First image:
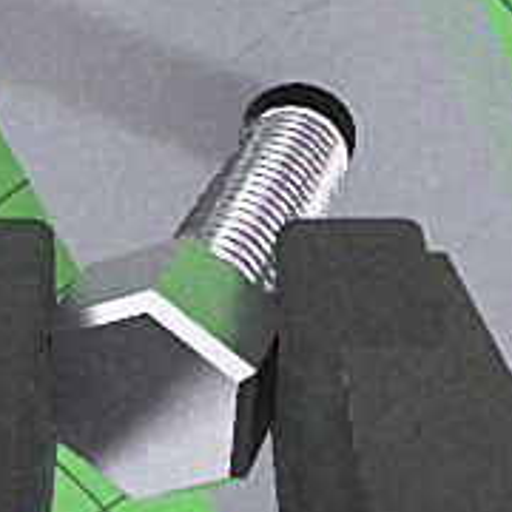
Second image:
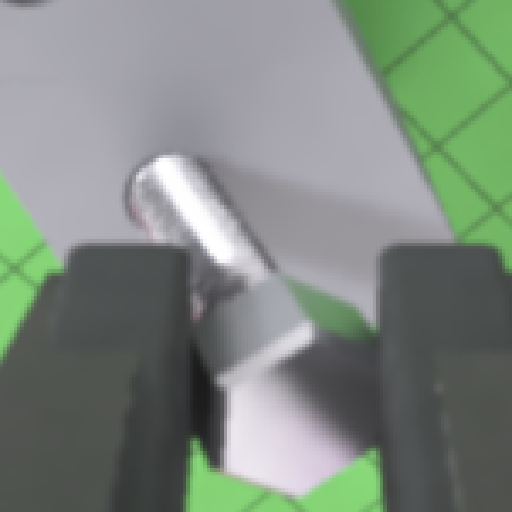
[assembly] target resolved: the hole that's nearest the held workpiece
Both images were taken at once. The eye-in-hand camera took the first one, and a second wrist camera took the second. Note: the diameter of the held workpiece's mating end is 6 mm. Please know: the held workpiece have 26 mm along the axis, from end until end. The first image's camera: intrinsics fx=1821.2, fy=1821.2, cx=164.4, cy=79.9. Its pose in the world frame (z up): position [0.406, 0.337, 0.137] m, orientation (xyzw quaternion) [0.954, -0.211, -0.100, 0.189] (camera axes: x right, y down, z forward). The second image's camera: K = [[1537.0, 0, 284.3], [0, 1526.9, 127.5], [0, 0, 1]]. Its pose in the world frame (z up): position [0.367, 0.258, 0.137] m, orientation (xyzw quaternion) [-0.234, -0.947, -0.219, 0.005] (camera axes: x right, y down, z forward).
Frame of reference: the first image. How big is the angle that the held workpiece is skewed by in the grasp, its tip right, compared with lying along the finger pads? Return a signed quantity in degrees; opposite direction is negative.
18
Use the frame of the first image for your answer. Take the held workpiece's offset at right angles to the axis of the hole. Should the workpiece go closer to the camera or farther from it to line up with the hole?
Closer
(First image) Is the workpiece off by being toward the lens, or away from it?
Away from the lens, 0.7 mm.
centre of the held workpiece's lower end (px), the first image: (296, 153)
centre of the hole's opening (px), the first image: (297, 136)
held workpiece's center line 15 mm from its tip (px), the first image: (216, 284)
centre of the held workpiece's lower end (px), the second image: (173, 192)
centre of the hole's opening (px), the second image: (173, 197)
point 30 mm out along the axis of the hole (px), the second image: (202, 483)
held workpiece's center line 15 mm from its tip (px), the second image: (241, 309)
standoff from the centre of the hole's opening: 0.7 mm
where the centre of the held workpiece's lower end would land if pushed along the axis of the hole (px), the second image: (173, 187)
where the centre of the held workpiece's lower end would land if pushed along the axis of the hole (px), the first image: (297, 147)
